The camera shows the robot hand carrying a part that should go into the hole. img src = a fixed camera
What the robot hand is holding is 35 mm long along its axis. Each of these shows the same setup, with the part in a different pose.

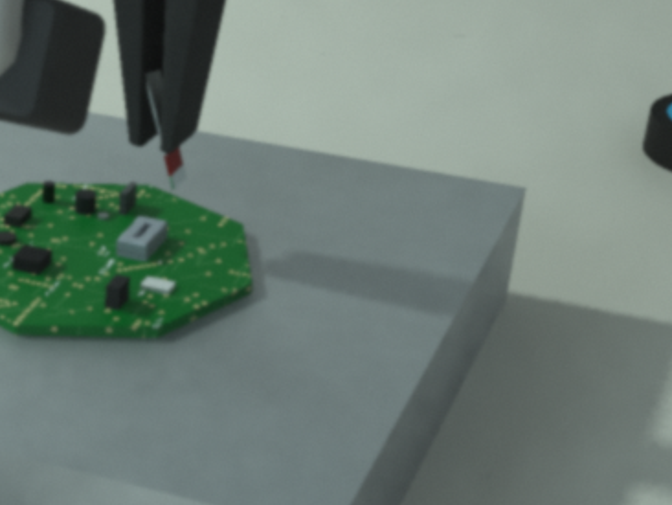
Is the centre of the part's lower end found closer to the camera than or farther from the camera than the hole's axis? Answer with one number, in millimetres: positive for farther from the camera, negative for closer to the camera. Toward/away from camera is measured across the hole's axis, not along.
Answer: +7

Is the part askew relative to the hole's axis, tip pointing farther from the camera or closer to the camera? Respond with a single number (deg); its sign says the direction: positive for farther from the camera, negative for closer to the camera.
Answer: -6

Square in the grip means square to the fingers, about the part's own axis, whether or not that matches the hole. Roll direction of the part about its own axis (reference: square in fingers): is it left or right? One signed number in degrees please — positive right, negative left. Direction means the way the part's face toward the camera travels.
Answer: +4

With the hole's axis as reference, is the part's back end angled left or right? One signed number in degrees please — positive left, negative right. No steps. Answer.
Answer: +17
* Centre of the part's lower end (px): (179, 183)
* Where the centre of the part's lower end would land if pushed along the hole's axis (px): (177, 220)
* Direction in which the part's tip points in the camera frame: [0.28, 0.87, 0.41]

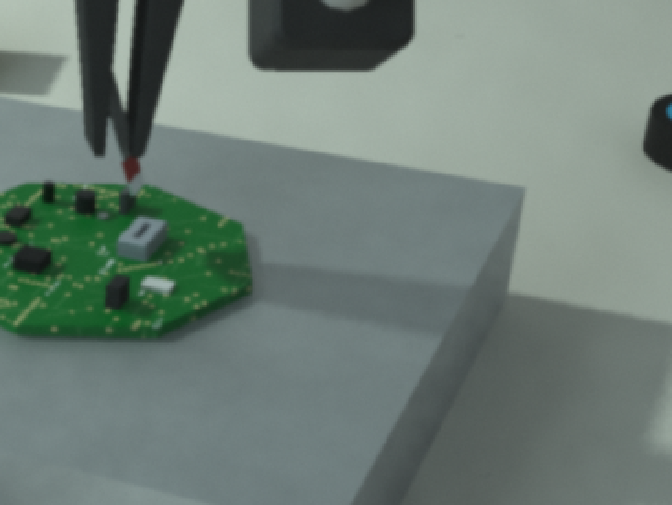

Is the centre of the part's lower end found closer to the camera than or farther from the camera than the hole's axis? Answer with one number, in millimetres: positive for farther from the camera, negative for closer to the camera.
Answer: +1

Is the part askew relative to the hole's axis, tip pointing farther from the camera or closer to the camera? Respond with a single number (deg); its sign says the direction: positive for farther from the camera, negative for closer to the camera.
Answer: -7

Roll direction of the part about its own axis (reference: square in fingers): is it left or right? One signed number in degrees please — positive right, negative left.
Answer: -30

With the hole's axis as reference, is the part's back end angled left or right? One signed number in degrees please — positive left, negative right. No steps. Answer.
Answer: +18
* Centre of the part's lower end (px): (137, 190)
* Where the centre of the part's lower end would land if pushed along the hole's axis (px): (135, 228)
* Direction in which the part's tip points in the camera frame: [0.30, 0.87, 0.40]
